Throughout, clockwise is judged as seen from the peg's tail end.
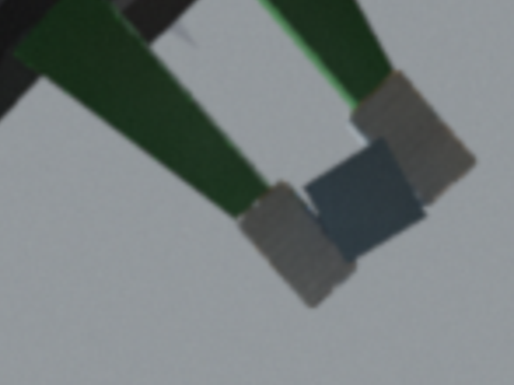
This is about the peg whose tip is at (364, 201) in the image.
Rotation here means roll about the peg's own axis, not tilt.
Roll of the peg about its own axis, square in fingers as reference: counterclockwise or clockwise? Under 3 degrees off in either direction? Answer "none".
Counterclockwise
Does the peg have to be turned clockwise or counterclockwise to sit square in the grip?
Clockwise
